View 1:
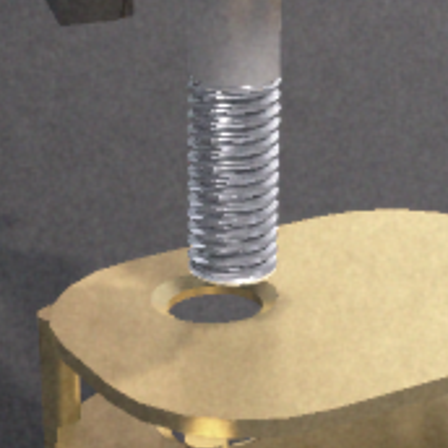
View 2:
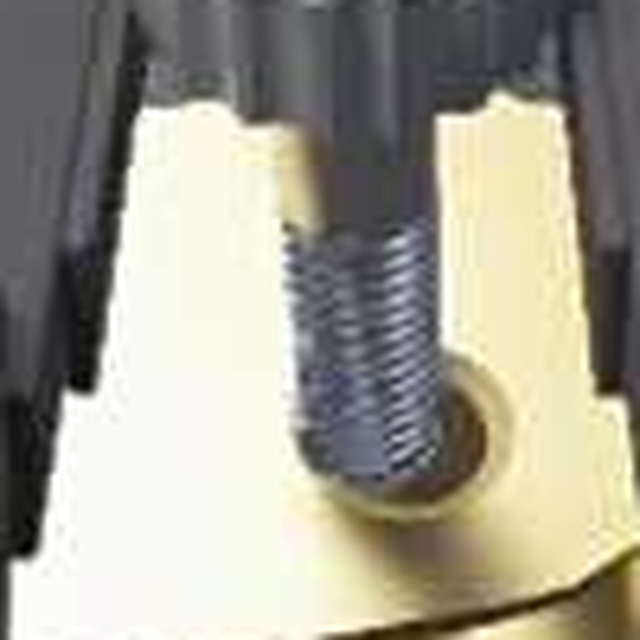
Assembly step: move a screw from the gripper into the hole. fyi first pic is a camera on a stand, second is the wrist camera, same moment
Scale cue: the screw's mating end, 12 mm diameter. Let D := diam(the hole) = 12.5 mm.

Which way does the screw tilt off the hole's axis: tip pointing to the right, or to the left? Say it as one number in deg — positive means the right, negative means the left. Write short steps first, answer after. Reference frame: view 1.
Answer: Tip at (232, 268)
30 mm back along its center line: (234, 51)
If it were straight, that would be at (228, 50)
The difference has a component of 5.9 px to the right
At about 7.92 px/mm, that's 5.9 / 7.92 = 0.7 mm
Its top leans asin(0.7 / 30) = 1° that way, so its tip points to the left
Answer: -1

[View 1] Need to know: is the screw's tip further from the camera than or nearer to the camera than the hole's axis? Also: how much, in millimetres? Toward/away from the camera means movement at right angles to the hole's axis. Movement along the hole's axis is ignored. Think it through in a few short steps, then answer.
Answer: View 1: tip at (232, 268), hole at (214, 296)
View 2: tip at (363, 429), hole at (406, 428)
Let g be the gap along the axis, d the offset away from view 1's camera, and s the offset to the right in view 1
s ≈ 2.4 mm
In view 1 it looks 3.6 mm out along the axis: 0.91 g + 0.41 d = 3.6
In view 2 it looks -0.1 mm out along the axis: 0.6 g - 0.77 d + 0.23 s = -0.1
Solving: g = 2.6 mm, d = 2.9 mm
Answer: further, 2.9 mm

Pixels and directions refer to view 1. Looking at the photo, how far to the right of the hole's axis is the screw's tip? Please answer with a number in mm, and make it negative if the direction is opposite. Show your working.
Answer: Tip at (232, 268), hole at (214, 296)
Gap along the axis ≈ 2.7 mm
Pushed straight in, it lands at (232, 287)
Its miss has a component of 18.4 px to the right
Scale that way ≈ 7.66 px/mm
Offset = 18.4 / 7.66 = 2.4 mm
Answer: +2.4

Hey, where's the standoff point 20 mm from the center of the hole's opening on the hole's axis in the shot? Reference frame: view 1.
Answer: (211, 152)

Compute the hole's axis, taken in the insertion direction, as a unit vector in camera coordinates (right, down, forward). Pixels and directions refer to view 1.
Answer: [0.00, 0.95, 0.33]

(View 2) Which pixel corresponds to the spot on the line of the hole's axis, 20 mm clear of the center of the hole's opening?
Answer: (407, 257)

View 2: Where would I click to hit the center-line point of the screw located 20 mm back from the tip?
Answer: (357, 249)

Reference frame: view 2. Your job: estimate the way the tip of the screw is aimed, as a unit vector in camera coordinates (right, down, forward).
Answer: [0.02, 0.74, 0.68]

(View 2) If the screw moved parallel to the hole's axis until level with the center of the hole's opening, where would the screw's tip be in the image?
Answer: (363, 451)

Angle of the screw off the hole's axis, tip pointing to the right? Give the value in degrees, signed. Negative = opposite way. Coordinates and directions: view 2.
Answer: +1

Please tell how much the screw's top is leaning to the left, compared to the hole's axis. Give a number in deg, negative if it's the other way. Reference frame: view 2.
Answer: +1
